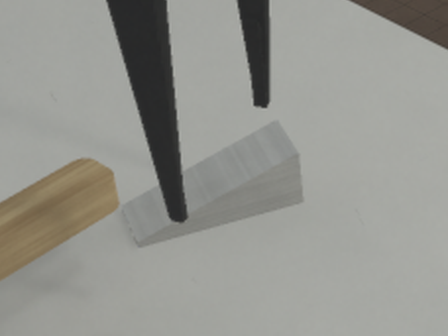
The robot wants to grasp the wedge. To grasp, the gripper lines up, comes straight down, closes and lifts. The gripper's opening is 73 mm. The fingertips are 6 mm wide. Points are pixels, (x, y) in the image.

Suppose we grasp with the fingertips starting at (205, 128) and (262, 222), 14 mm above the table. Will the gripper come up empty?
No.
